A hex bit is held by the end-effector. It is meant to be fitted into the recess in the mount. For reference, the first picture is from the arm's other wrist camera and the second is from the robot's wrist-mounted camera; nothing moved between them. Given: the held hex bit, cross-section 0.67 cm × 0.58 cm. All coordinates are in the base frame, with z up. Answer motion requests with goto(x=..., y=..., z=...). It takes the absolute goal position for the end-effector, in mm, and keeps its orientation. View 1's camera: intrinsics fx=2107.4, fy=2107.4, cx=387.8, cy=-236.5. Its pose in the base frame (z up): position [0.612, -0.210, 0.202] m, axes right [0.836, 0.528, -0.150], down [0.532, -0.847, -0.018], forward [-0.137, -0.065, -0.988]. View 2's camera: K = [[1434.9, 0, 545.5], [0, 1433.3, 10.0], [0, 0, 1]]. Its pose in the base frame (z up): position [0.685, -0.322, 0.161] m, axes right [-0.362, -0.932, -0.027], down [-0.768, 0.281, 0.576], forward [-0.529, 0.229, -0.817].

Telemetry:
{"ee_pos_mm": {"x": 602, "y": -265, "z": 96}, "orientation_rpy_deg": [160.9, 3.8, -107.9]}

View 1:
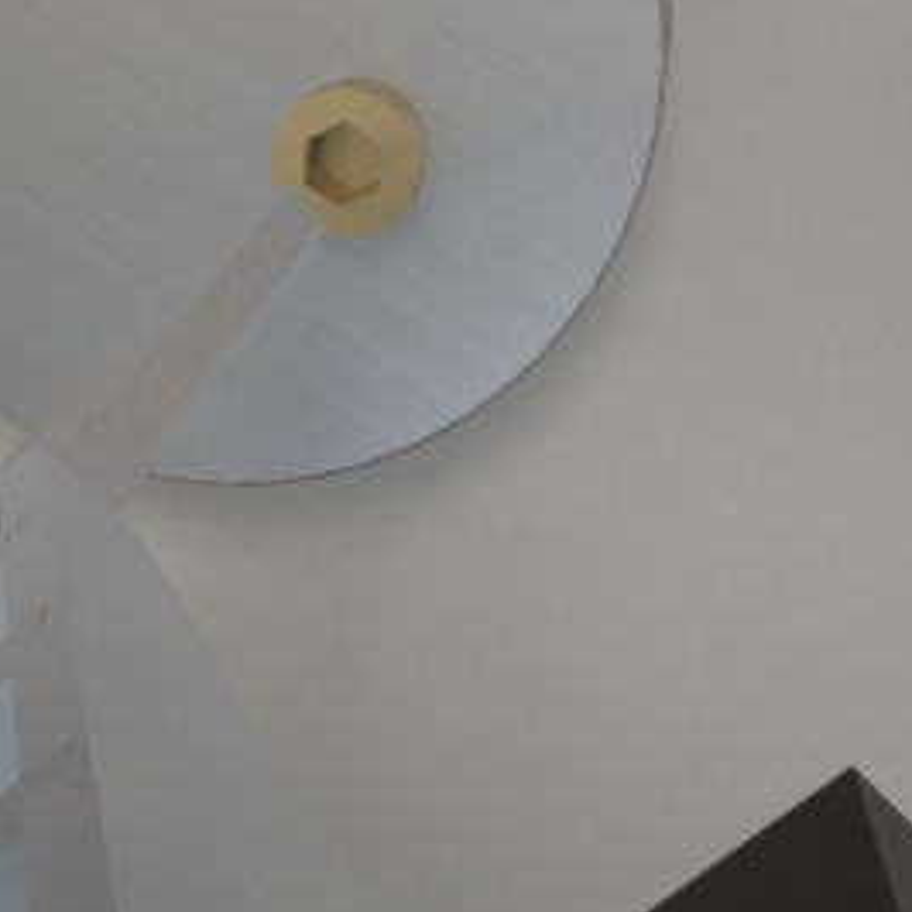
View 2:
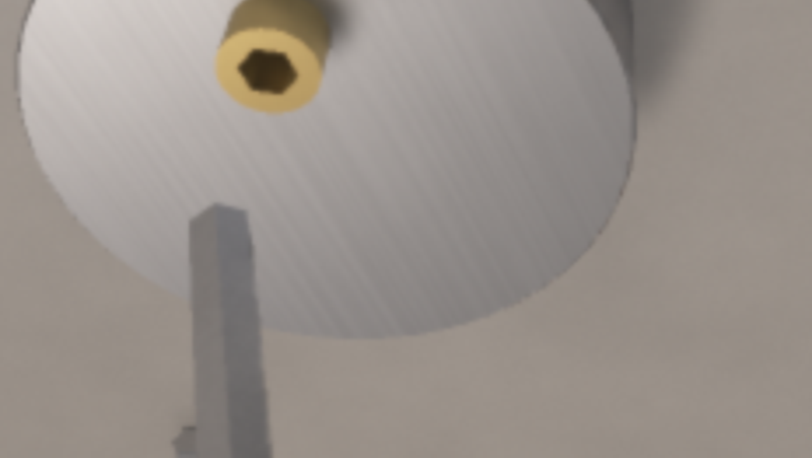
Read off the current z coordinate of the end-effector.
96
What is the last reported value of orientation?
[160.9, 3.8, -107.9]
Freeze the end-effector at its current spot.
goto(x=602, y=-265, z=96)
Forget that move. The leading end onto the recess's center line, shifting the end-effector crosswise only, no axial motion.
goto(x=602, y=-265, z=96)
